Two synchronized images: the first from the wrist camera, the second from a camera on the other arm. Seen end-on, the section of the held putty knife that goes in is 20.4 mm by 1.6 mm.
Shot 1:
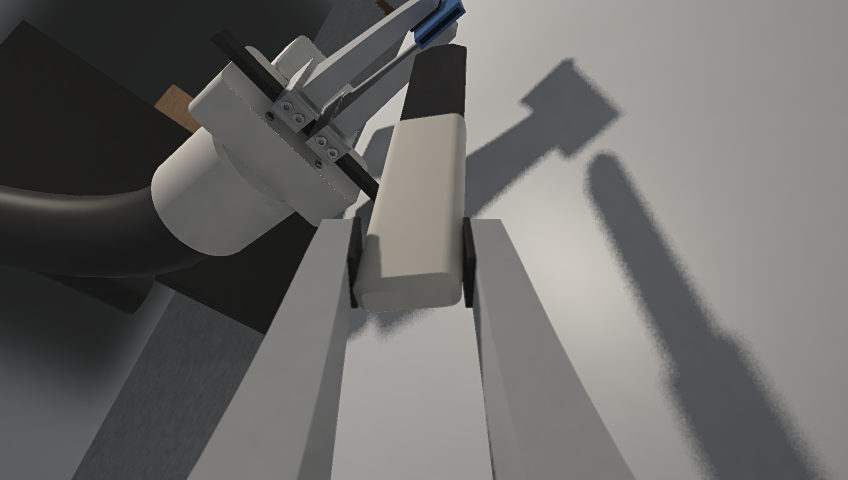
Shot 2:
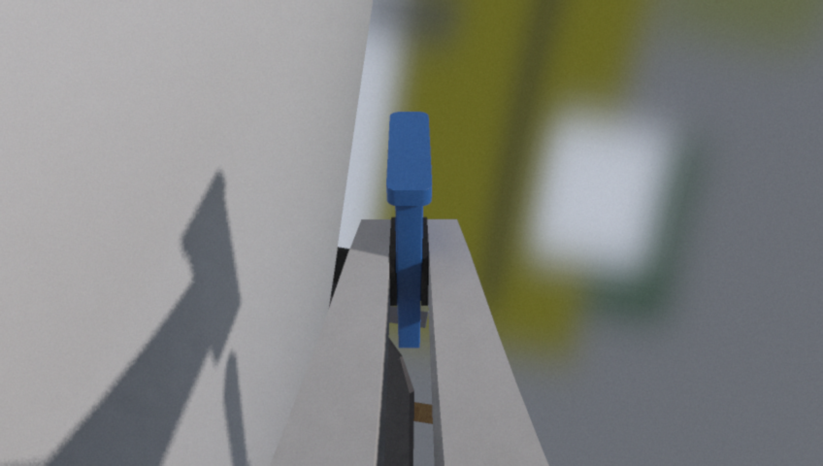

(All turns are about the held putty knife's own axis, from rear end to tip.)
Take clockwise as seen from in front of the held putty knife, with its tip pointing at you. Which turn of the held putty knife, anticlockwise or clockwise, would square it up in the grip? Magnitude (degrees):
Anticlockwise, 11°
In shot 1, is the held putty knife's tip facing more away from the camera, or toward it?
Away
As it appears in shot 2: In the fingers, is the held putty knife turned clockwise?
Yes
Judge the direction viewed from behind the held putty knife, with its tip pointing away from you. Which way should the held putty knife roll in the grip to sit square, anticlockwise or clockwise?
Clockwise
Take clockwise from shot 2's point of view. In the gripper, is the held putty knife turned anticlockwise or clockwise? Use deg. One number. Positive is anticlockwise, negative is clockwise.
-11
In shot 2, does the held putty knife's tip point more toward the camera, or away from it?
Toward
